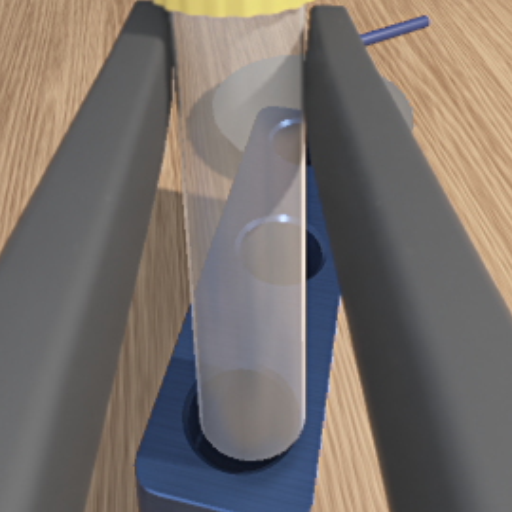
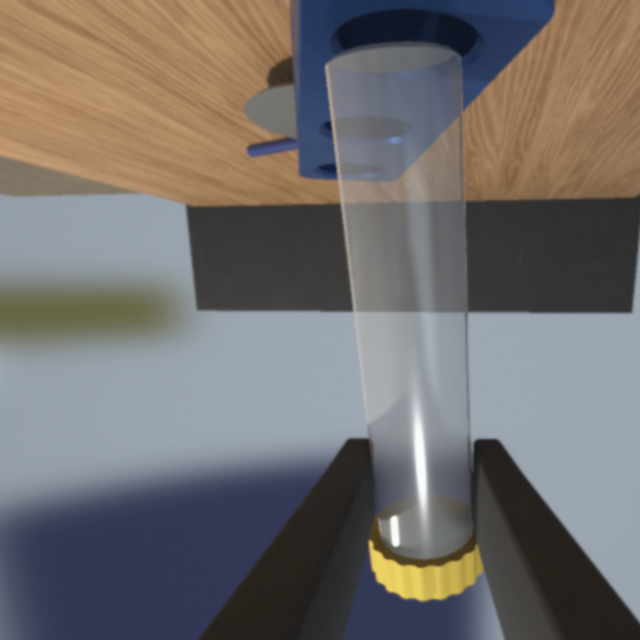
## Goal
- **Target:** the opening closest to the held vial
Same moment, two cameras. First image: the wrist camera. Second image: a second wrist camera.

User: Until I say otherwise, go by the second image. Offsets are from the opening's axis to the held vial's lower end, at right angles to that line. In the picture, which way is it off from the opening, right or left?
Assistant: left
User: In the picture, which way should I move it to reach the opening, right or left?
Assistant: right
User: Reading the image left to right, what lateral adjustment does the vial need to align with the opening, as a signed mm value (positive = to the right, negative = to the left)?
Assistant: +2.9 mm
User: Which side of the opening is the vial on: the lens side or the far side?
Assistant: the lens side
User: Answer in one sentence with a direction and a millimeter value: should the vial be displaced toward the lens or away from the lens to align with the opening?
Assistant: It should be displaced 1.7 mm away from the lens.
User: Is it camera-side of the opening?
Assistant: Yes.
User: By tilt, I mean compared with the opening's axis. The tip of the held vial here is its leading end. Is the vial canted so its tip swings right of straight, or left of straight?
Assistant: Left
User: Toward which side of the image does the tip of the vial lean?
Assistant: Left
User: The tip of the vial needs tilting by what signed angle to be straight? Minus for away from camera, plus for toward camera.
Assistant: -10°
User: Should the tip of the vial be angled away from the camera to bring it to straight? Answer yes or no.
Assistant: yes
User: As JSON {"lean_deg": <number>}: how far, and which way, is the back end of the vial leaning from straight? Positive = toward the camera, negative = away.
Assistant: {"lean_deg": -10}
